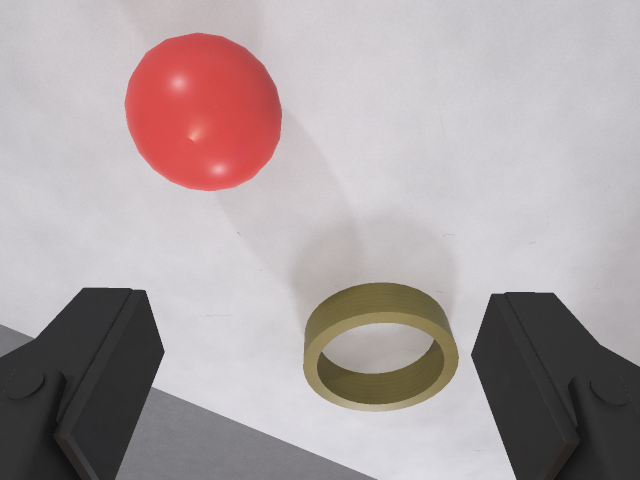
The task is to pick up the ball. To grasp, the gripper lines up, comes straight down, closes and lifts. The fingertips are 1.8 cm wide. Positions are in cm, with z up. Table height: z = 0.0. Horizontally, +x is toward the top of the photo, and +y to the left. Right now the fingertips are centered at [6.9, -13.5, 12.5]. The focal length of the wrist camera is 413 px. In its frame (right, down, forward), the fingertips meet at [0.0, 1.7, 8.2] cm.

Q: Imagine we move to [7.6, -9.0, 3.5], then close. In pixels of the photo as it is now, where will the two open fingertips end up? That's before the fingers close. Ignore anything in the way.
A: [109, 125] and [283, 127]

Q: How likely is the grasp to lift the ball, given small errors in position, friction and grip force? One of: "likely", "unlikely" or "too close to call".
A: likely
